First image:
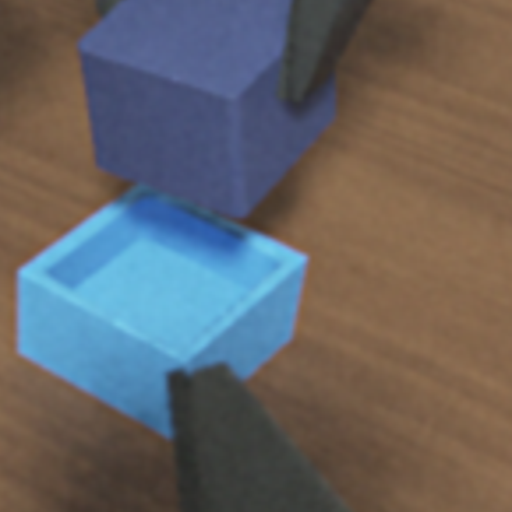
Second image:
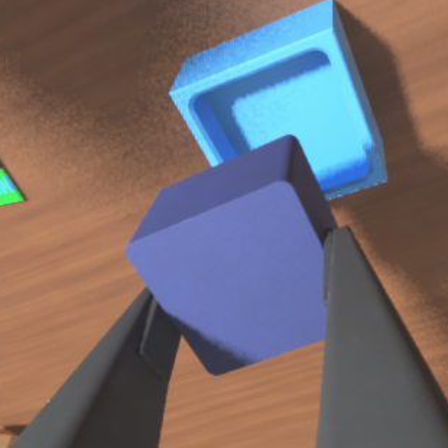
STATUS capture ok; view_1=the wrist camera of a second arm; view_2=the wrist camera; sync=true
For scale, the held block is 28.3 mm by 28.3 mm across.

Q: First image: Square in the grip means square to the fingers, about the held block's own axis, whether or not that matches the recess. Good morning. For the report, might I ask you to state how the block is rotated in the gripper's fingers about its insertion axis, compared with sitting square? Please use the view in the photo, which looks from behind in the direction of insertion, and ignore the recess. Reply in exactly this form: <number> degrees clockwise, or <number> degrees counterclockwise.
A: 3 degrees counterclockwise

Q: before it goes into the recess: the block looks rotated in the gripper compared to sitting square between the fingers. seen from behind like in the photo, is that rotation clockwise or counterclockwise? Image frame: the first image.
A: counterclockwise

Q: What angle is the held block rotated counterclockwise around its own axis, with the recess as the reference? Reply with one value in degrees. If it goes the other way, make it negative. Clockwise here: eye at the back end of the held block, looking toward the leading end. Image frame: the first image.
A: 2

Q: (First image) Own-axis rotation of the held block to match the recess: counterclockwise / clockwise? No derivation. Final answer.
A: clockwise

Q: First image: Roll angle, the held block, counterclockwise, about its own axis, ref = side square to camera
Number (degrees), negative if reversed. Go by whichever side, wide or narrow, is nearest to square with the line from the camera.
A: -36

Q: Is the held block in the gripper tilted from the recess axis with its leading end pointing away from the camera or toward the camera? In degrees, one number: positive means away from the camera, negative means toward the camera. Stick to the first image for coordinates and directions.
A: 6

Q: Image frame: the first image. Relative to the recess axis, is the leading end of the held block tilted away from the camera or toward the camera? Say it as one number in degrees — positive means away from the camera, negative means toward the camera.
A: 6

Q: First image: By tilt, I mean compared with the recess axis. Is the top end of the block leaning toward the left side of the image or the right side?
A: Left side

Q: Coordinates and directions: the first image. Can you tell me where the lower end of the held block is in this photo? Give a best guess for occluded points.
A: (214, 140)

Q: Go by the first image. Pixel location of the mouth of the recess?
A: (163, 263)

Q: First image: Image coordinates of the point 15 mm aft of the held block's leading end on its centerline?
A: (209, 58)

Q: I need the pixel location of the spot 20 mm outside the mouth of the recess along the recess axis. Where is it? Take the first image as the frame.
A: (173, 164)

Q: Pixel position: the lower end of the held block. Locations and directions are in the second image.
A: (258, 228)

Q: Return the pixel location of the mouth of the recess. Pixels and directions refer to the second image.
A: (284, 140)

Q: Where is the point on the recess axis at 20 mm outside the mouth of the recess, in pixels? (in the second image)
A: (277, 191)

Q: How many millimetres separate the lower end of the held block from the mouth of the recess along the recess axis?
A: 25 mm

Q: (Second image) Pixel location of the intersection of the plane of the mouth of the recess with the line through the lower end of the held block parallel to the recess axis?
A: (269, 160)

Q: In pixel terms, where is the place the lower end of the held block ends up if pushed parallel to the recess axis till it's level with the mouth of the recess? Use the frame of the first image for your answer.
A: (198, 266)
